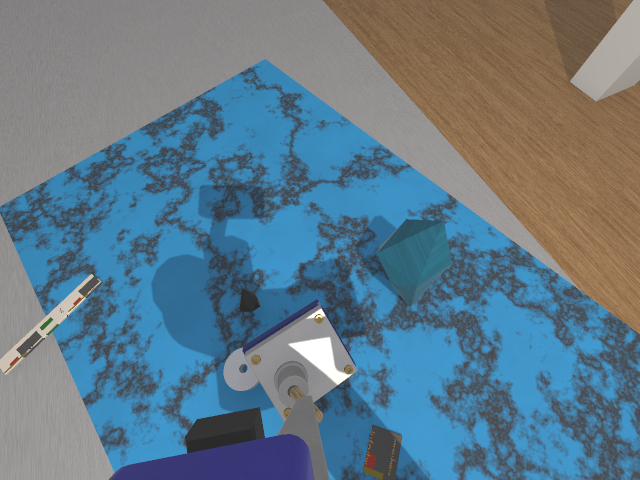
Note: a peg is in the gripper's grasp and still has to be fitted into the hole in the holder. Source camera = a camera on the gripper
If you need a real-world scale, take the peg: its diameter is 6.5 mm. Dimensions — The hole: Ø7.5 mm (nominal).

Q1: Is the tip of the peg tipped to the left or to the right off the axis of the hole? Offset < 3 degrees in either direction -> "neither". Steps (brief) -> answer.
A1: Tip at (294, 391)
30 mm back along its center line: (315, 415)
If it were straight, that would be at (300, 419)
The difference has a component of 16.5 px to the right
At about 1.95 px/mm, that's 16.5 / 1.95 = 8.5 mm
Its rear end leans asin(8.5 / 30) = 16° that way, so its tip points to the left
Final answer: Left
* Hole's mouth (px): (293, 391)
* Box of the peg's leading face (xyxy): [289, 386, 299, 397]
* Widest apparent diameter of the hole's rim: 13 px
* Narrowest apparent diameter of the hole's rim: 11 px
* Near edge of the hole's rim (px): (292, 385)
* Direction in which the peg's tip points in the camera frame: [-0.48, 0.07, 0.87]
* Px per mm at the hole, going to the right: 1.6
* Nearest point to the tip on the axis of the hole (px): (293, 392)
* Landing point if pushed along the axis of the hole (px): (294, 391)
